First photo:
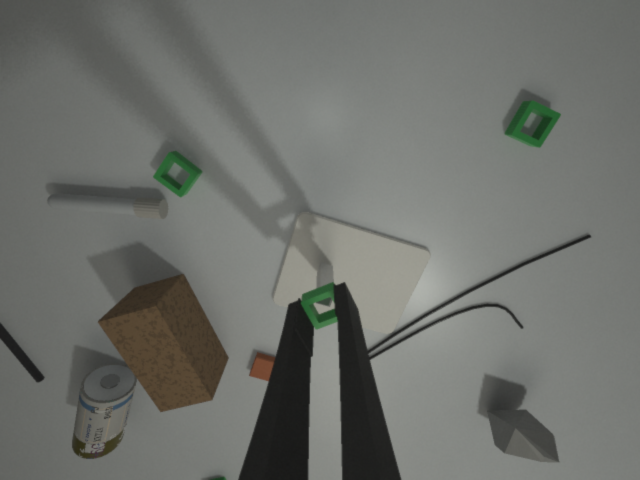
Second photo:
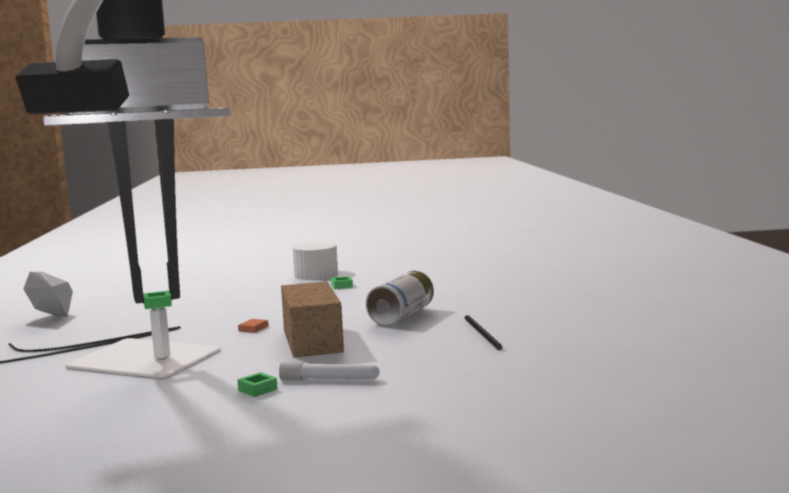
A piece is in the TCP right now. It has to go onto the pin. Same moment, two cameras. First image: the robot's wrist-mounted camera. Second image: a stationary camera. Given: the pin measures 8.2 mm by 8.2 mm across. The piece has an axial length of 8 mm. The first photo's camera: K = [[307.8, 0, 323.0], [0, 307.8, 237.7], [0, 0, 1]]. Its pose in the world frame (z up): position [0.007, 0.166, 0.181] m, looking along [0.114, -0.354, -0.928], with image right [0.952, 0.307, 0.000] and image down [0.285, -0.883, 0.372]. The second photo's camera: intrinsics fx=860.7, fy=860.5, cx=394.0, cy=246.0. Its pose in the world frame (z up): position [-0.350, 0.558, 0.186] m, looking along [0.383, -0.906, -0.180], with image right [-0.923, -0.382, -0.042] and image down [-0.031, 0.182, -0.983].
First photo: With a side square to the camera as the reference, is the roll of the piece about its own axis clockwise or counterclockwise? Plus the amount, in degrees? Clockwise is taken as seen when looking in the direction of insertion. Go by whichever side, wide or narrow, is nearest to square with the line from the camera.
counterclockwise, 24°
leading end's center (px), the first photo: (324, 301)
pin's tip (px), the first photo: (325, 300)
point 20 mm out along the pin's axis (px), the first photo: (325, 323)
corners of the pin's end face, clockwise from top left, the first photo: (321, 294), (331, 297), (328, 305), (318, 303)
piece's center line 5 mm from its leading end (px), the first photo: (324, 307)
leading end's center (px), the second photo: (157, 305)
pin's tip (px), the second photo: (157, 307)
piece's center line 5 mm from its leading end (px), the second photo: (156, 298)
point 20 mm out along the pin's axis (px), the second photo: (155, 280)
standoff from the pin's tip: 2 mm
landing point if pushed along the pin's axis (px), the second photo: (157, 308)
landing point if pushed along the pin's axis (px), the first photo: (324, 299)

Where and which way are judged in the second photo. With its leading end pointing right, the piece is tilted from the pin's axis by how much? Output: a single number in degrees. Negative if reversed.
0
